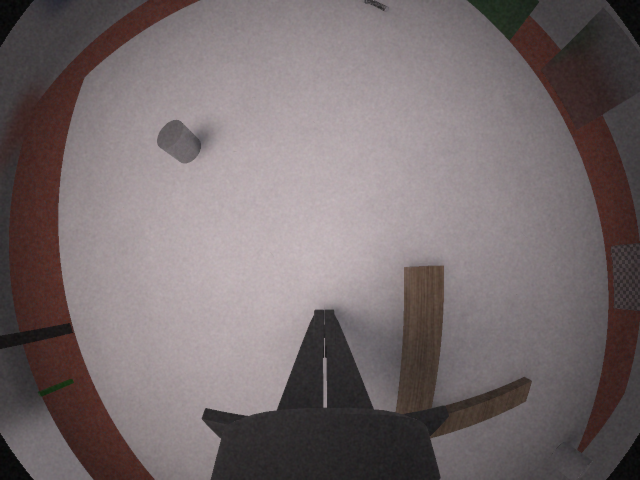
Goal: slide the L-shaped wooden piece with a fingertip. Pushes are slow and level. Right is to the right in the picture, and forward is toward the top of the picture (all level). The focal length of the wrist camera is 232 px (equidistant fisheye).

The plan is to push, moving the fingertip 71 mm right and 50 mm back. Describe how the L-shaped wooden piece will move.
It slides along with almost no turn.

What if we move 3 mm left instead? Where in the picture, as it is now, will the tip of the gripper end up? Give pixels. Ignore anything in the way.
(319, 315)

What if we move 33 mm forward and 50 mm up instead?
(324, 261)
